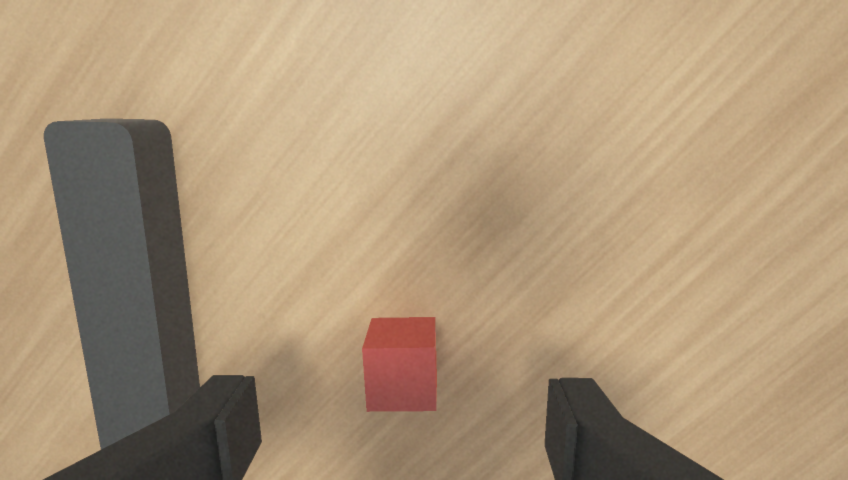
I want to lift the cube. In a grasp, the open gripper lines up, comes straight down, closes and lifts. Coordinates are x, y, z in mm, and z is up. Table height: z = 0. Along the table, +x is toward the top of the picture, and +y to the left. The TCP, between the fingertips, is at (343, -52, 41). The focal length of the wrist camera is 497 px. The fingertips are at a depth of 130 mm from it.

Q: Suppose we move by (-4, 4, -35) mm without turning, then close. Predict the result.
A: It's held firmly, and lifts cleanly.
